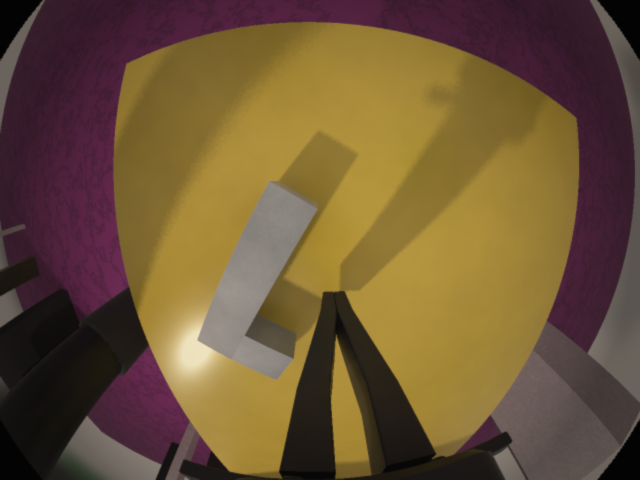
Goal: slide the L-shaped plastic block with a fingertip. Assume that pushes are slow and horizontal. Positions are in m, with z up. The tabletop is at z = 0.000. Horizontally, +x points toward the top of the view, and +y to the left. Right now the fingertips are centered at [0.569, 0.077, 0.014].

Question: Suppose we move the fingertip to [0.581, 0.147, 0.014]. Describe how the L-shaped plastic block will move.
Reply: It slides, and turns counterclockwise by about 30° (seen from above).
